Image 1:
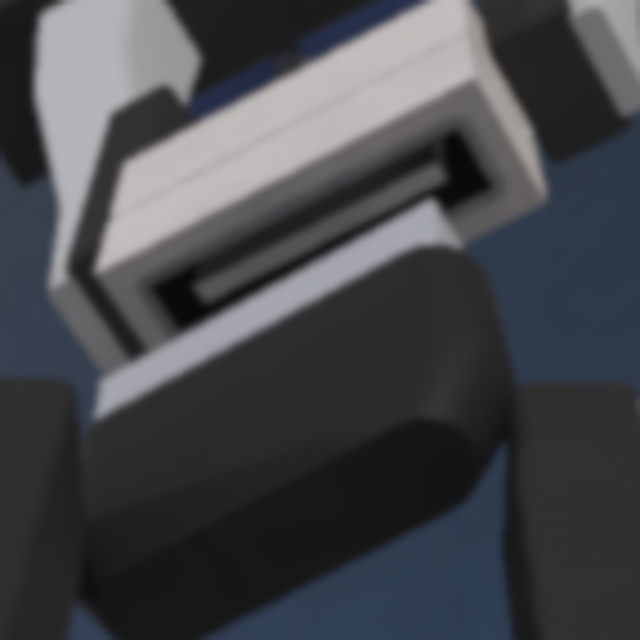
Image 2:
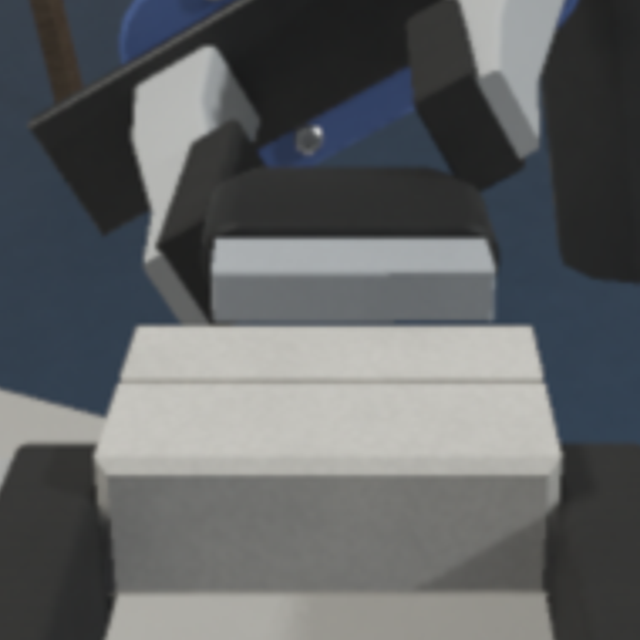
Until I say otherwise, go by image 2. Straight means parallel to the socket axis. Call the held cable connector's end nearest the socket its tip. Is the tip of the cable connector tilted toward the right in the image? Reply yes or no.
yes
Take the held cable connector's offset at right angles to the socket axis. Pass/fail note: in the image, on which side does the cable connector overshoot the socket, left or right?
Right
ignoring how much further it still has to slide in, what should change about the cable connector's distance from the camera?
make it farther
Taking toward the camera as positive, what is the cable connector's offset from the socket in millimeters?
2 mm
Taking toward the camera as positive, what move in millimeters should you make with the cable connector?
-2 mm
